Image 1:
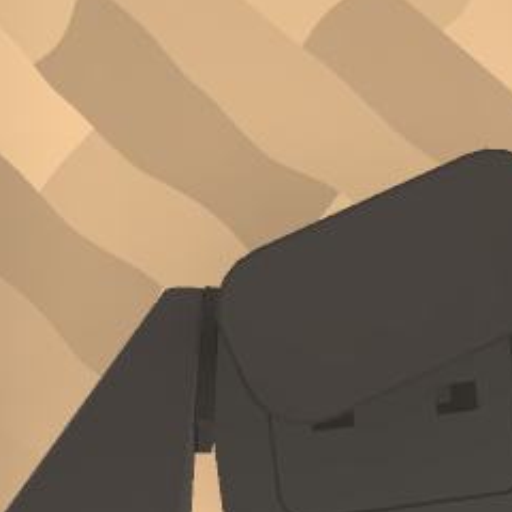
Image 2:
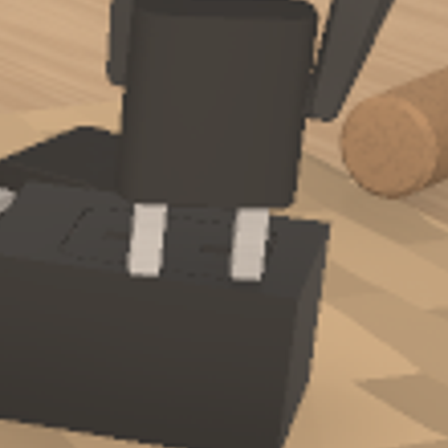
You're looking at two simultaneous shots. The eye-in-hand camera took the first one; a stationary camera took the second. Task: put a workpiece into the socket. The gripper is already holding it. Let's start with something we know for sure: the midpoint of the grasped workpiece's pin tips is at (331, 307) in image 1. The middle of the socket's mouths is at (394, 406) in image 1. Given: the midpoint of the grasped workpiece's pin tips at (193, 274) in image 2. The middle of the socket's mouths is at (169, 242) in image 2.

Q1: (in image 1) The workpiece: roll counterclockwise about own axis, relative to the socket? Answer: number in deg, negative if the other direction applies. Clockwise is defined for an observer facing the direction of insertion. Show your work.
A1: Across its tip, its midline runs from (326, 297) to (336, 318)
Matched to the socket, that would run from (330, 296) to (333, 319)
So it's rolled about 17° counterclockwise
Answer: 17
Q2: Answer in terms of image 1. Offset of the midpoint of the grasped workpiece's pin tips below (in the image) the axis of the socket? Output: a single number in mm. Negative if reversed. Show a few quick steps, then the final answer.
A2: Tip at (331, 307), socket at (394, 406)
Gap along the axis ≈ 0.2 mm
Pushed straight in, it lands at (331, 307)
Its miss has a component of 98.3 px up in the image
Scale that way ≈ 5.74 px/mm
Offset = 98.3 / 5.74 = 17.1 mm
Answer: -17.1
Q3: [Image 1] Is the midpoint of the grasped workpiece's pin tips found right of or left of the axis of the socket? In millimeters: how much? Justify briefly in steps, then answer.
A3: Tip at (331, 307), socket at (394, 406)
Gap along the axis ≈ 0.2 mm
Pushed straight in, it lands at (331, 307)
Its miss has a component of 62.8 px left
Scale that way ≈ 5.71 px/mm
Offset = 62.8 / 5.71 = 11.0 mm
Answer: 11.0 mm left
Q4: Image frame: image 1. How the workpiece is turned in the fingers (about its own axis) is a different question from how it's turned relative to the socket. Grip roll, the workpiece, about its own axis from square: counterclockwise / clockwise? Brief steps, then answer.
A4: Across its tip, its midline runs from (326, 297) to (336, 318)
Square in the fingers, that would run from (331, 296) to (331, 319)
So it's rolled about 26° counterclockwise
Answer: Counterclockwise
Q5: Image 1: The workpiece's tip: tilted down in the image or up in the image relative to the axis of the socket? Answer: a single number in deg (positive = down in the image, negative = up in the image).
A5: 0
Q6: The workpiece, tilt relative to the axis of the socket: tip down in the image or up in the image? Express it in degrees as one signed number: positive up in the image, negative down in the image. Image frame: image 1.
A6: 0
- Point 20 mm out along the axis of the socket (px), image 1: (419, 416)
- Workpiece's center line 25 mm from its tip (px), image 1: (351, 301)
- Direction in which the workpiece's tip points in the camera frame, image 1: [-0.04, 0.01, 1.00]
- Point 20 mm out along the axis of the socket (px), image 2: (178, 159)
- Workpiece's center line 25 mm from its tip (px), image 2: (206, 167)
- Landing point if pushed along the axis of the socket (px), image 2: (193, 275)
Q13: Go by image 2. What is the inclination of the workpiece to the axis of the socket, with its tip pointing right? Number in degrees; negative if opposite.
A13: 0
